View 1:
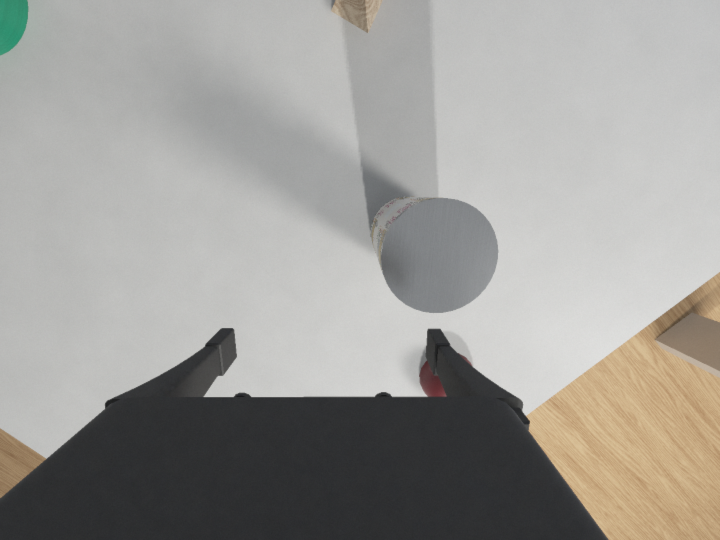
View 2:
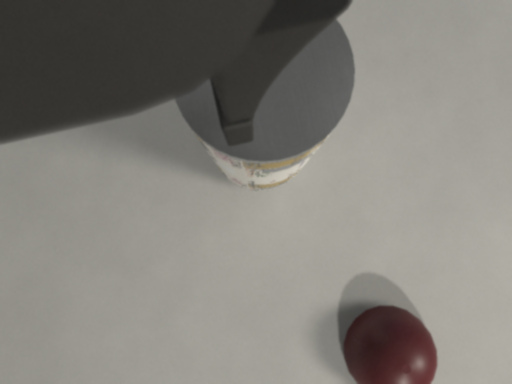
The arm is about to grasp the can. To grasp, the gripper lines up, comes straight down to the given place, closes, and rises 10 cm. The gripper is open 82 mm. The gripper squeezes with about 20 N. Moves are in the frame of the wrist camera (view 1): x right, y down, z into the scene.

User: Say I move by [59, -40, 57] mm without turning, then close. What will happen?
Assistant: It's held firmly, and lifts cleanly.
